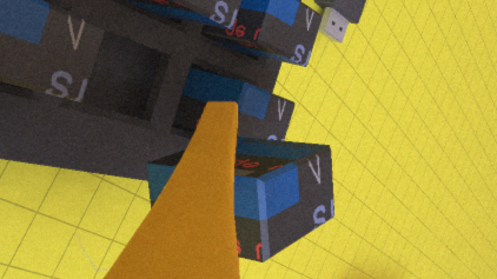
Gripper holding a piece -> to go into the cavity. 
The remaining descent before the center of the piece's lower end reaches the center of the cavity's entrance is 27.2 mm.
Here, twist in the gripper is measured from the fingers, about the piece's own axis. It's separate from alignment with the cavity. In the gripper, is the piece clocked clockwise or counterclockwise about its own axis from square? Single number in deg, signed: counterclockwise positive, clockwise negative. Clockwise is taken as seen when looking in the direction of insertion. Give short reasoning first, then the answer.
Across its leading end, its midline runs from [186, 152] to [192, 213]
Square in the fingers, that would run from [183, 153] to [194, 212]
So it's rolled about 6° clockwise
Answer: -6
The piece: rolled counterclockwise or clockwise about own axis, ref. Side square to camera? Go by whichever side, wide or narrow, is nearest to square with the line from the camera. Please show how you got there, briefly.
Across its leading end, its midline runs from [186, 152] to [192, 213]
Square to the camera, that would run from [194, 151] to [183, 214]
So it's rolled about 22° counterclockwise
Answer: Counterclockwise
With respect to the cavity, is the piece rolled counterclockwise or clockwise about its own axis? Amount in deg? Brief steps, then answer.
Across its leading end, its midline runs from [186, 152] to [192, 213]
Matched to the cavity, that would run from [194, 151] to [183, 214]
So it's rolled about 22° counterclockwise
Answer: 22° counterclockwise
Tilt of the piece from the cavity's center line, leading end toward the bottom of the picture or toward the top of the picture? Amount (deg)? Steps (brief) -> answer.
Leading end at [189, 183]
20 mm back along its center line: [265, 194]
If it were straight, that would be at [262, 213]
The difference has a component of 18.4 px toward the top of the picture
At about 5.19 px/mm, that's 18.4 / 5.19 = 3.5 mm
Its tail end leans asin(3.5 / 20) = 10° that way, so its leading end points toward the bottom of the picture
Answer: 10° down
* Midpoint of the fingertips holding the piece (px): [224, 174]
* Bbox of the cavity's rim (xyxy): [67, 22, 175, 123]
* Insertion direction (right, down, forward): [-0.78, -0.24, 0.57]
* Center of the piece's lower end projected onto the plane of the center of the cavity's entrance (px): [107, 149]
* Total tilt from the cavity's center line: 10°
